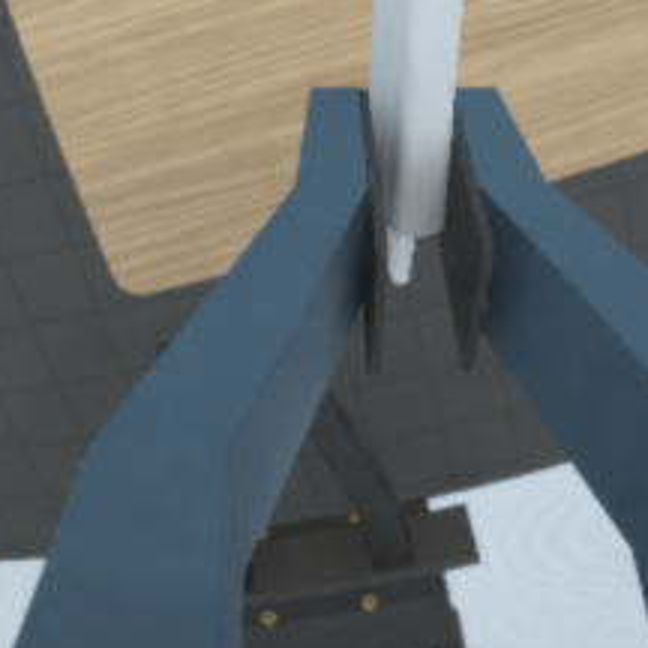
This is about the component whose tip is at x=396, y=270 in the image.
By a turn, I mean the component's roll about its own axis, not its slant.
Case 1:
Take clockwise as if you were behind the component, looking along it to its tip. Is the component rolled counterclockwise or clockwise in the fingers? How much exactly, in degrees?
counterclockwise, 15.6°
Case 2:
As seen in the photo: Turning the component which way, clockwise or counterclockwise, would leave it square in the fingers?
clockwise
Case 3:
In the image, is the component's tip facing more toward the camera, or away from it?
away
